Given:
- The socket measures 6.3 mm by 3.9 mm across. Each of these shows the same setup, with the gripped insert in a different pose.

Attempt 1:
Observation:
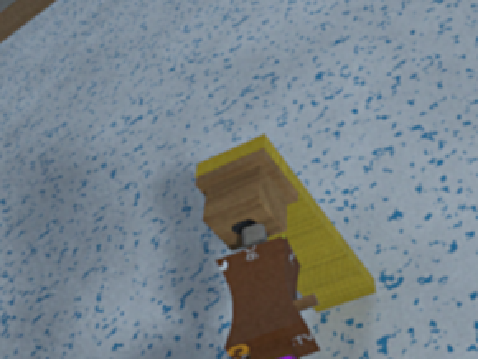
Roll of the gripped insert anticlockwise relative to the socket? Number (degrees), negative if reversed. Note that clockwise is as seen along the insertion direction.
-11

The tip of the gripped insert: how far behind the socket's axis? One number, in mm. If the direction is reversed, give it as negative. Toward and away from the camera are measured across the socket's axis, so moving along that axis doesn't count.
-0.3
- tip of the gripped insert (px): (253, 230)
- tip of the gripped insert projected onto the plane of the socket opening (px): (253, 226)
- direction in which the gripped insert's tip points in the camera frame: [-0.17, -0.62, 0.76]
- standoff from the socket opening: 1.0 mm

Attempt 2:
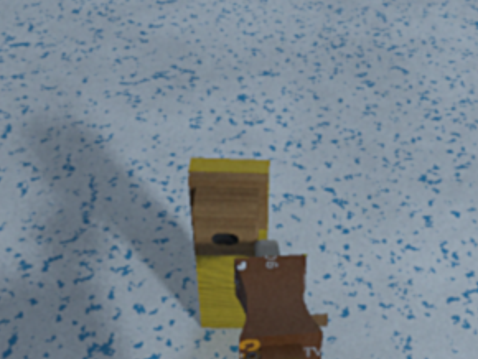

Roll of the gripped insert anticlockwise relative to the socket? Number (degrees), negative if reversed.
1

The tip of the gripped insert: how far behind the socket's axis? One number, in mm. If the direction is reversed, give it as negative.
0.3
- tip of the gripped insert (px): (266, 244)
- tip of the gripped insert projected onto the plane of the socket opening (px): (266, 242)
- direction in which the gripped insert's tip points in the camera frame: [-0.13, -0.55, 0.83]
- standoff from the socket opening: 0.5 mm

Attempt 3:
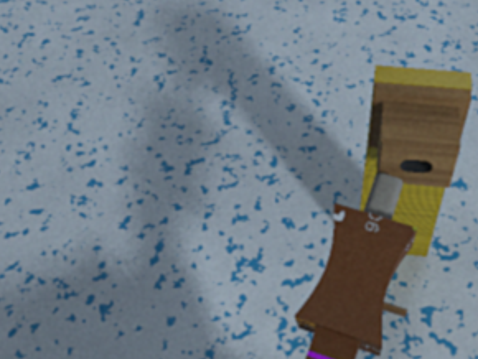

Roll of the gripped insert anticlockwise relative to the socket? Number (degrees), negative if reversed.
0

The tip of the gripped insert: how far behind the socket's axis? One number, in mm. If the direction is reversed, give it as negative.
1.5
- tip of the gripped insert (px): (389, 178)
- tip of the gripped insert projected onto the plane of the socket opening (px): (389, 170)
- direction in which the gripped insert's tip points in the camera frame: [0.34, -0.86, 0.38]
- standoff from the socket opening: 2.1 mm

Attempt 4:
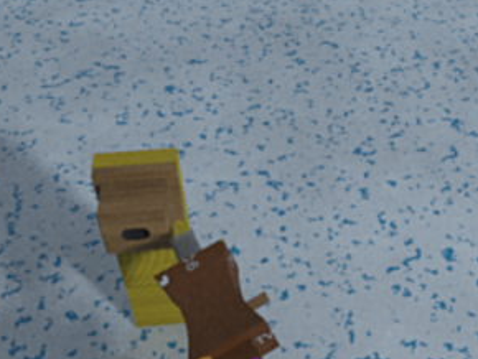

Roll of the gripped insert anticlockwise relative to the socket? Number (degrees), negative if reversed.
15

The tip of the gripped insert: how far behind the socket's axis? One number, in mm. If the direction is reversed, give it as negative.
-2.2
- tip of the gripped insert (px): (182, 238)
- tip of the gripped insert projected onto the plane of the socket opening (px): (182, 229)
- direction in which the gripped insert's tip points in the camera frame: [-0.43, -0.60, 0.68]
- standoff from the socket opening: 2.7 mm

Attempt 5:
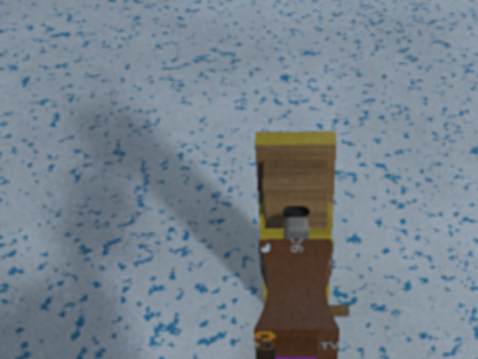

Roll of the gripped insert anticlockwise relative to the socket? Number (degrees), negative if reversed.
0

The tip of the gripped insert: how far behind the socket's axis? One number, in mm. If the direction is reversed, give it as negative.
0.0
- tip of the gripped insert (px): (296, 221)
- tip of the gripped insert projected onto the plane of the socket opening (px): (296, 211)
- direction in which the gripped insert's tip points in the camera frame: [-0.01, -0.66, 0.75]
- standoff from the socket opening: 3.1 mm
